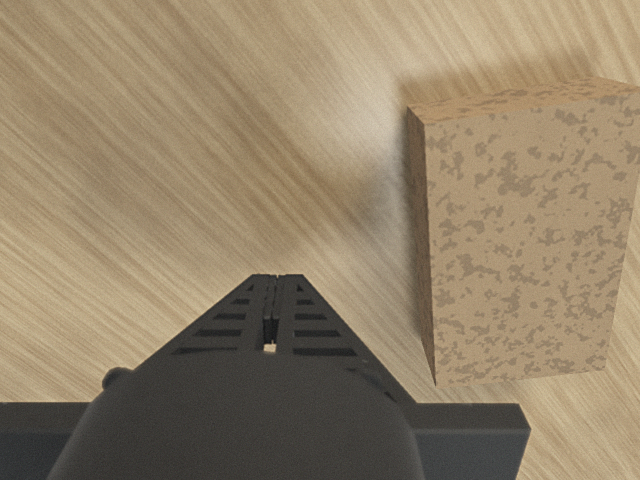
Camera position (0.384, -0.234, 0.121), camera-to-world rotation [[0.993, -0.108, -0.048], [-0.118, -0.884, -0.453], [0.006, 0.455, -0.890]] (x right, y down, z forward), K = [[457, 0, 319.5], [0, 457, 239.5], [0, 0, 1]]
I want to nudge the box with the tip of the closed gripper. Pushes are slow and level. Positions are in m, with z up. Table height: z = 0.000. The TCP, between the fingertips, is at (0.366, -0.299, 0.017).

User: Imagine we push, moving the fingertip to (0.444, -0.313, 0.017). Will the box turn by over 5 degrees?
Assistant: Yes
